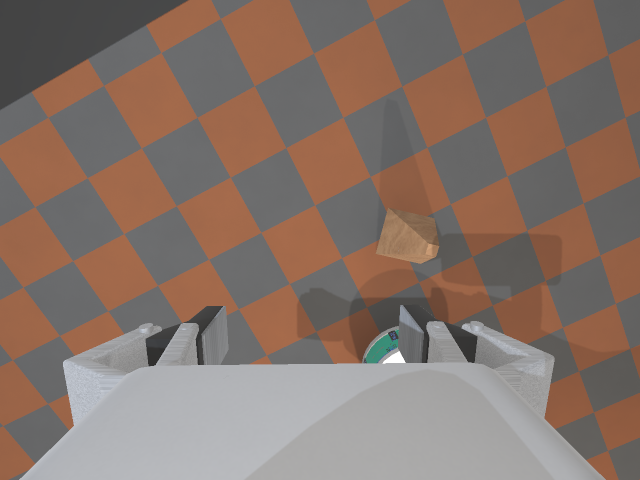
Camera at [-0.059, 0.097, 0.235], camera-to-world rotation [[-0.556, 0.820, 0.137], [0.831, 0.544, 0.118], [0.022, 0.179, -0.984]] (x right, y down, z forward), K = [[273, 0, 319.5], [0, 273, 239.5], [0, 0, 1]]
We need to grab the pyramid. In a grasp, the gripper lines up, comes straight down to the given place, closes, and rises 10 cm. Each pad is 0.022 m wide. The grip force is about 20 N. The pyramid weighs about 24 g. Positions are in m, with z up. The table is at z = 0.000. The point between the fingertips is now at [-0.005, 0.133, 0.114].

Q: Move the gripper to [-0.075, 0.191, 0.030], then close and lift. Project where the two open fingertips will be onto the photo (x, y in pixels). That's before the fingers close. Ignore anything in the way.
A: [374, 241] and [479, 241]

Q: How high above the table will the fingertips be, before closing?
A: 0.030 m

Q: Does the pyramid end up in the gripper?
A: Yes

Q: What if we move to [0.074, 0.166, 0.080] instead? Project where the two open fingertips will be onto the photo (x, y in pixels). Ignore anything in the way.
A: [226, 421] and [351, 419]

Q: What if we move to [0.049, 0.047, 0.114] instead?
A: [7, 324] and [185, 323]

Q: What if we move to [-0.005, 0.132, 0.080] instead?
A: [244, 299] and [381, 298]

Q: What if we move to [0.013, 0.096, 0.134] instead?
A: [107, 340] and [314, 339]

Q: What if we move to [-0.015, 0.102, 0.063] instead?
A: [217, 252] and [345, 252]

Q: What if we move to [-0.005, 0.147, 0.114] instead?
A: [253, 343] and [422, 341]

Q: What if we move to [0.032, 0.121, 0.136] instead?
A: [139, 410] and [339, 408]
